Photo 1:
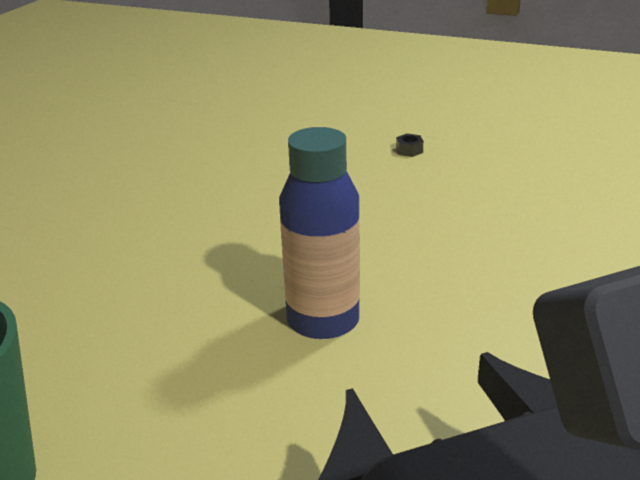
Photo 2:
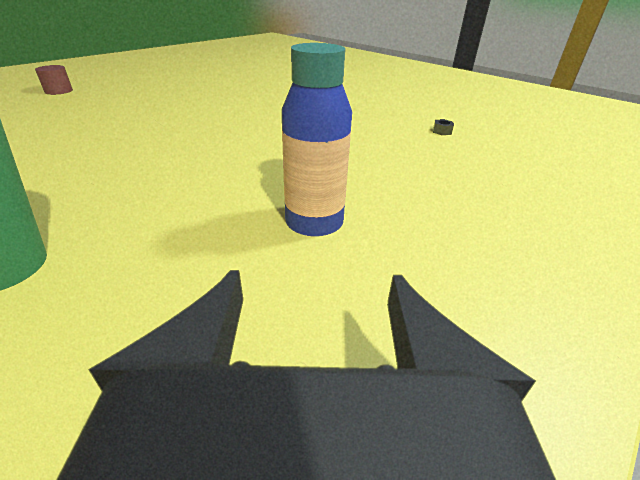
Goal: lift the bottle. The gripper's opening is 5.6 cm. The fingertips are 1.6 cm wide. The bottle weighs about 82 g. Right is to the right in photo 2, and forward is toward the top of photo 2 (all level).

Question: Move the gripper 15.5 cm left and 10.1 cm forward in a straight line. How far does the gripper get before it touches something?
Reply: About 12.7 cm
